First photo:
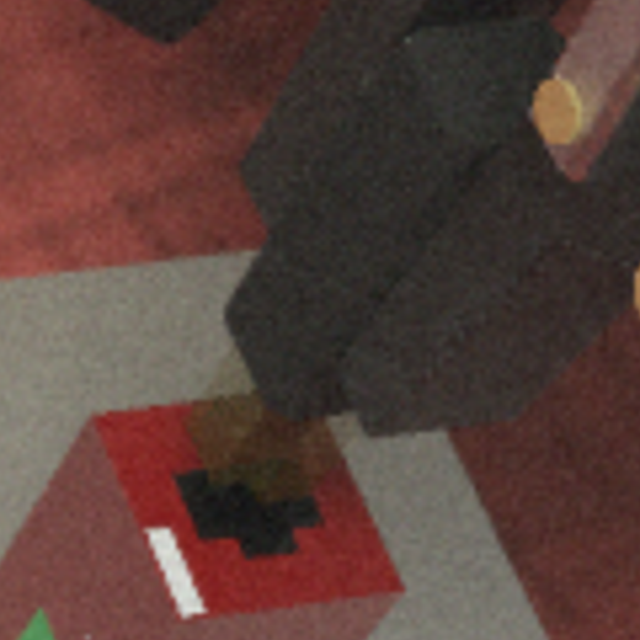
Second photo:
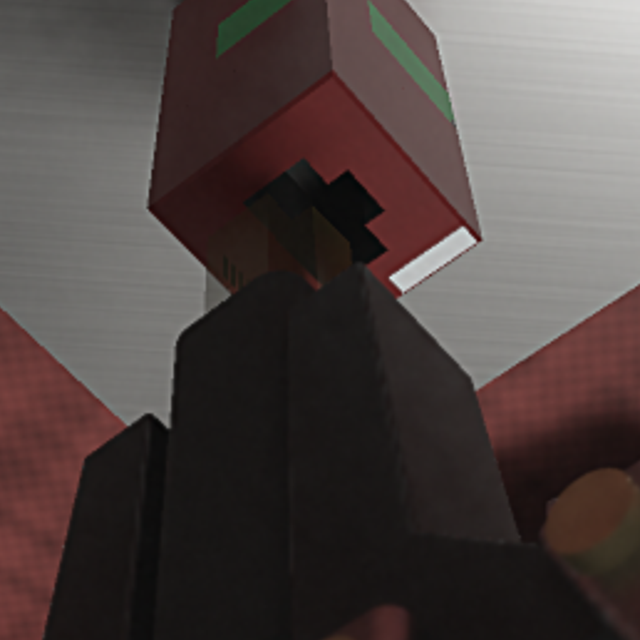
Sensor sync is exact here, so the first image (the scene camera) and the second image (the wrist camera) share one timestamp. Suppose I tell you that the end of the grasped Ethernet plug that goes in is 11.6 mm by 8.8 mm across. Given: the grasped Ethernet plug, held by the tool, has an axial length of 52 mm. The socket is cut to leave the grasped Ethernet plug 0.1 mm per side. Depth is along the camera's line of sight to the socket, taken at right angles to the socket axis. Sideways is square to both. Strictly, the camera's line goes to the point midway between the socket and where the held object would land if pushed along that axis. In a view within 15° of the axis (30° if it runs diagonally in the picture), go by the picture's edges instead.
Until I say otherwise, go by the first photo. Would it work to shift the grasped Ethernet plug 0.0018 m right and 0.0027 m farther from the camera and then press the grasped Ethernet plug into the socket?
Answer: Not yet. That move goes the wrong way. Move the grasped Ethernet plug 0.0018 m right and 0.0027 m closer to the camera. Then push it straight in.
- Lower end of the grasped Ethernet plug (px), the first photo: [258, 446]
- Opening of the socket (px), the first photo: [248, 498]
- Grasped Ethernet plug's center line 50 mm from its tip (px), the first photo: [493, 96]
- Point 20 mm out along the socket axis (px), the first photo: [336, 375]
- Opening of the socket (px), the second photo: [315, 226]
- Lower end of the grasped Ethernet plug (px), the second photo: [281, 258]
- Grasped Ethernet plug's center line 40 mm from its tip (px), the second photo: [290, 584]
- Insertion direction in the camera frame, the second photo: [-0.01, -0.48, 0.88]
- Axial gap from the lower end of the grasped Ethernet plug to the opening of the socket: 0.0034 m
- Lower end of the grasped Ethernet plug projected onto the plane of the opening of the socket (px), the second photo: [281, 238]
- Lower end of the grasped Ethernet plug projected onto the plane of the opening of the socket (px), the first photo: [244, 466]
